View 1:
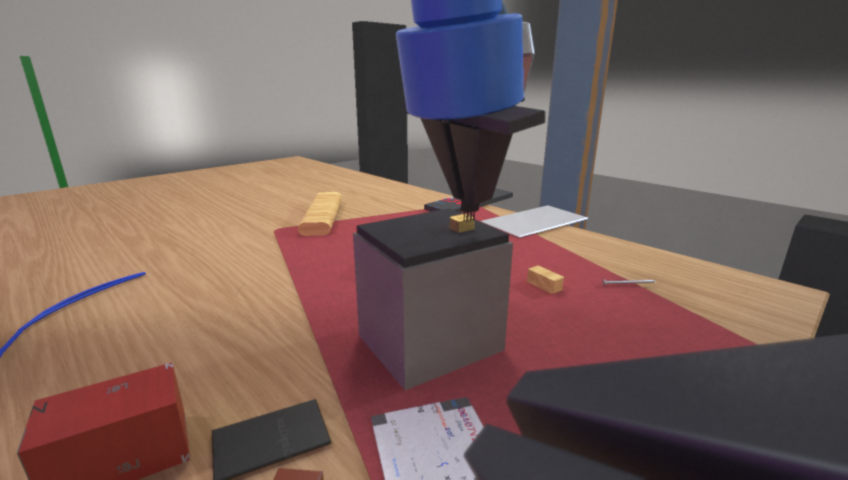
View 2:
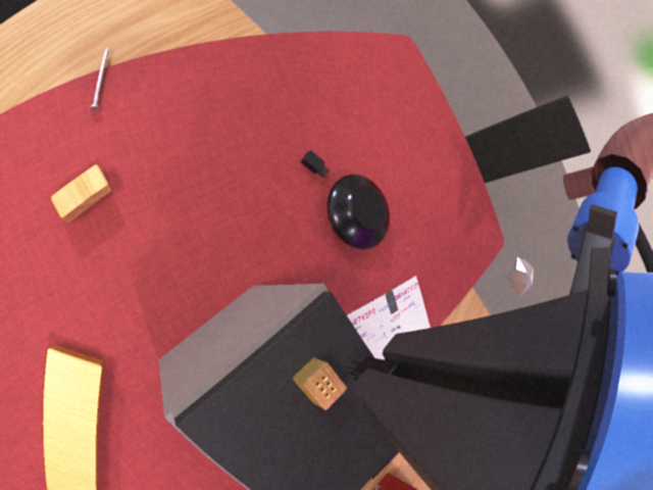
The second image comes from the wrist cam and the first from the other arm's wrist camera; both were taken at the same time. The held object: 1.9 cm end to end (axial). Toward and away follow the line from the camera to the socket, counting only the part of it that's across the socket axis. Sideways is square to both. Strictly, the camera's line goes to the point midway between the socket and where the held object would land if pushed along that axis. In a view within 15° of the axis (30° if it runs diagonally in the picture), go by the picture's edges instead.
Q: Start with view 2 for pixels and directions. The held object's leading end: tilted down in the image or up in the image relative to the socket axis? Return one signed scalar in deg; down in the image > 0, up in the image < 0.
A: +2
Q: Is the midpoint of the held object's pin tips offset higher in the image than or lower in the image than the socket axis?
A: higher
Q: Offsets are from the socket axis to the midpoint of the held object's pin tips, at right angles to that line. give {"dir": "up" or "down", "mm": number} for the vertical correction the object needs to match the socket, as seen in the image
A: {"dir": "down", "mm": 8}
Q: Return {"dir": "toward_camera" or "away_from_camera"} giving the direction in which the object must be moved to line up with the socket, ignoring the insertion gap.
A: {"dir": "toward_camera"}
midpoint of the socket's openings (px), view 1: (462, 217)
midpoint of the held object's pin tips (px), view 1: (468, 220)
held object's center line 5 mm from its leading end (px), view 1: (469, 212)
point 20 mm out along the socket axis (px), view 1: (463, 185)
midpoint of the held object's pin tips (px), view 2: (353, 370)
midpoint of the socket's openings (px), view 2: (325, 386)
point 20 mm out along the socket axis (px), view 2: (369, 406)
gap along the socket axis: 1 mm
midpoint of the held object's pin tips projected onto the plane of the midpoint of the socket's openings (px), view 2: (351, 369)
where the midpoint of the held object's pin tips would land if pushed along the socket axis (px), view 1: (468, 222)
